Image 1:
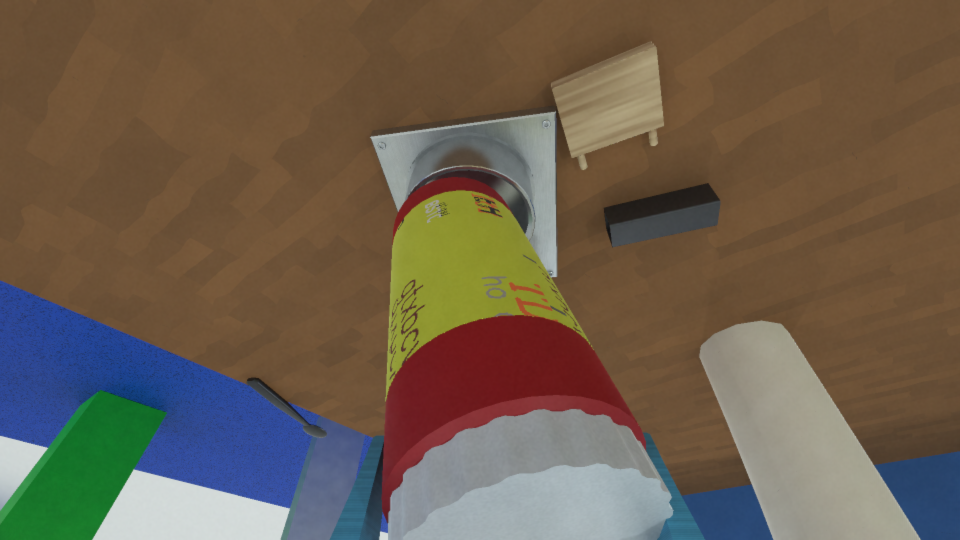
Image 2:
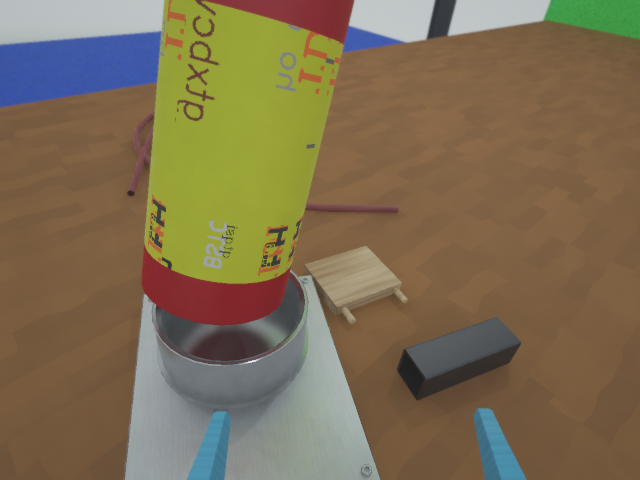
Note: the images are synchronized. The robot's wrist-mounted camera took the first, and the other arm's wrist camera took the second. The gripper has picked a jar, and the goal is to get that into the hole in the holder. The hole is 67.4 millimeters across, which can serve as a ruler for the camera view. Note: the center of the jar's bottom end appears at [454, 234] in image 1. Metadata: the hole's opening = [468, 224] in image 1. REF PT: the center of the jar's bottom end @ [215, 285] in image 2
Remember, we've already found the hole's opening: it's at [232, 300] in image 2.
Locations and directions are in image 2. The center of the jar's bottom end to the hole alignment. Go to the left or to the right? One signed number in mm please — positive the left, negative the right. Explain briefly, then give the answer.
Leading end at [215, 285], hole at [232, 300]
Gap along the axis ≈ 9.3 mm
Pushed straight in, it lands at [217, 299]
Its miss has a component of 15.4 px to the left
Scale that way ≈ 2.1 px/mm
Offset = 15.4 / 2.1 = 7.3 mm
=> -7.3
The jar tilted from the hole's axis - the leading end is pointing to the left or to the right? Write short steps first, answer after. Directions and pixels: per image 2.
Leading end at [215, 285]
50 mm back along its center line: [231, 186]
If it were straight, that would be at [206, 196]
The difference has a component of 26.2 px to the right
At about 2.47 px/mm, that's 26.2 / 2.47 = 10.6 mm
Its tail end leans asin(10.6 / 50) = 12° that way, so its leading end points to the left
=> Left
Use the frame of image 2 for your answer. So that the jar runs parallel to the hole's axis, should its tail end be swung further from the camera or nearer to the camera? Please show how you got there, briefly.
If it were straight, the jar would be seen about 46° from end-on
It's seen about 59° from end-on
Its tail end leans 59 - 46 = 13° further from the camera, so its leading end points nearer to the camera
=> Nearer
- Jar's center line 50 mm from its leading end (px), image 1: [467, 284]
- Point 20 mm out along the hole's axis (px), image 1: [467, 248]
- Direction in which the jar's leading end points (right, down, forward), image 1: [-0.17, -0.52, 0.84]
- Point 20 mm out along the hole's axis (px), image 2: [230, 270]
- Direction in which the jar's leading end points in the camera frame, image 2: [-0.24, 0.90, 0.38]
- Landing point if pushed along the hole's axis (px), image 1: [455, 223]
